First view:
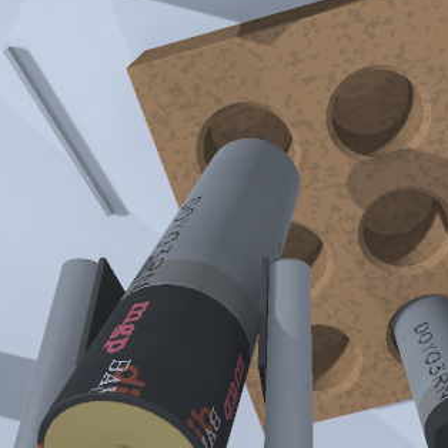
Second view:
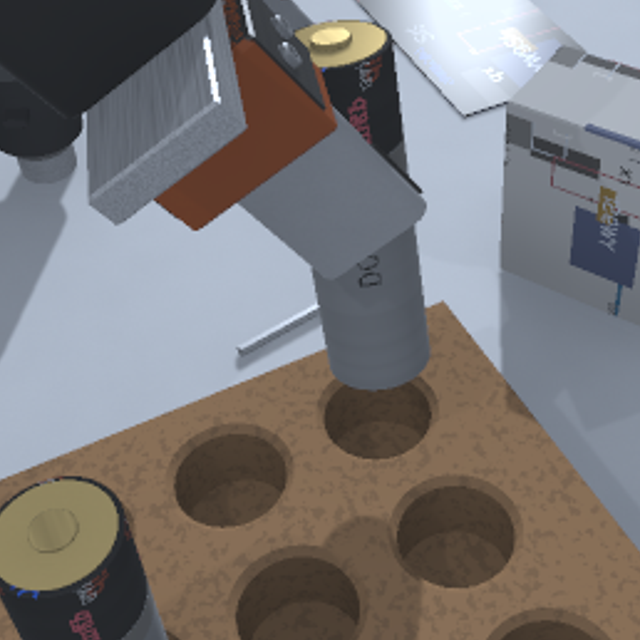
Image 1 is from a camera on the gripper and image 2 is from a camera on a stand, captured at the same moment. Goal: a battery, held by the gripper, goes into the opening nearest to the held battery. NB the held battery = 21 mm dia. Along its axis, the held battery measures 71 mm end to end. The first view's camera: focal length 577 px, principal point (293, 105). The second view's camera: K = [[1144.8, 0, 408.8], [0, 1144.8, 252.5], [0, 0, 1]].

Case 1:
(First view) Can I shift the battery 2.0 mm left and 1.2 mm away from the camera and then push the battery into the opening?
No. Swing the battery's rear end 10° right and 4° towards the camera, pivoting on its tip. Then make that move, and push it straight in.
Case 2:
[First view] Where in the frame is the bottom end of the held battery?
(253, 180)
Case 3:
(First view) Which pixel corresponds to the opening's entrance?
(248, 151)
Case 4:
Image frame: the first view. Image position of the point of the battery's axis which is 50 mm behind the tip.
(181, 339)
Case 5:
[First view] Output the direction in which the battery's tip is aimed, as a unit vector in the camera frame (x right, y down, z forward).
[0.14, -0.34, 0.93]
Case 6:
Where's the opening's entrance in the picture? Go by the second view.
(377, 410)
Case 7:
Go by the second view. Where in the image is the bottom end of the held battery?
(379, 357)
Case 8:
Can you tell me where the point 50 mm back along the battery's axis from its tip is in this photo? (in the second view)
(347, 145)
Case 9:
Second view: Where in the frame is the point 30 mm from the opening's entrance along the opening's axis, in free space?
(371, 316)
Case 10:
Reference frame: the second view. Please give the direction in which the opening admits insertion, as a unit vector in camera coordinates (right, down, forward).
[0.02, 0.72, 0.69]
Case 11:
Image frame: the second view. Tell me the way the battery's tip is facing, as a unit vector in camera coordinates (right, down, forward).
[0.10, 0.82, 0.56]
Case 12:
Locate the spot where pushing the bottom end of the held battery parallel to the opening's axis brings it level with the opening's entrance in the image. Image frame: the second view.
(383, 417)
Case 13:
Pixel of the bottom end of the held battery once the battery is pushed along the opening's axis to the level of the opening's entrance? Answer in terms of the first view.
(256, 148)
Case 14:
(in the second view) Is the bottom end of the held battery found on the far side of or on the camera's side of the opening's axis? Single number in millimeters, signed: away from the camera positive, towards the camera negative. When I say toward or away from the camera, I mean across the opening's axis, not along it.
-1.9
